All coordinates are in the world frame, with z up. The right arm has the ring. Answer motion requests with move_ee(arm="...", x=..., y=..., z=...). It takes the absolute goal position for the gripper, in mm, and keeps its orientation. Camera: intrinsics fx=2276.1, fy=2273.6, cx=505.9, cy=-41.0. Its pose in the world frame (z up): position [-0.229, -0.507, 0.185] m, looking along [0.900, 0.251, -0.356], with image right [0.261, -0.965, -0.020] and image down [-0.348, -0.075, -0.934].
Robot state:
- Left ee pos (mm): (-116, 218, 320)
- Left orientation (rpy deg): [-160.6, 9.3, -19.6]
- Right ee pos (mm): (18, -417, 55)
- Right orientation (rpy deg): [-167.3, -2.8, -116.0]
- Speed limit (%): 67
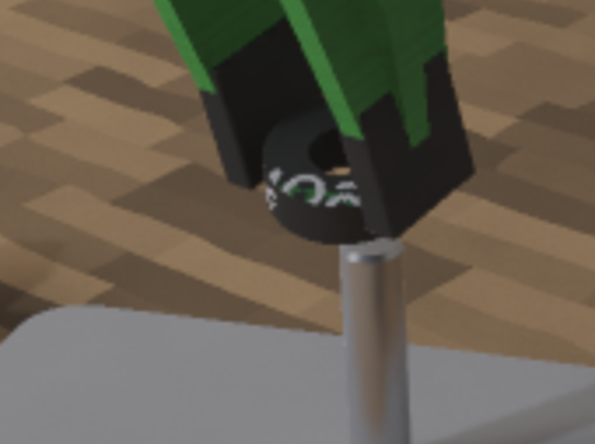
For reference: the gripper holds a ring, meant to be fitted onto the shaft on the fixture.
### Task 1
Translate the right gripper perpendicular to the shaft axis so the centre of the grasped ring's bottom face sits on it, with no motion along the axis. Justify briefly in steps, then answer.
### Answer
Now at (18, -417, 55)
Move by (3, -2, 0)
x: 18 + 3 = 21
y: -417 - 2 = -419
z: 55 + 0 = 55
Answer: move_ee(arm="right", x=21, y=-419, z=55)
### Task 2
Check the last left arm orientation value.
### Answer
[-160.6, 9.3, -19.6]
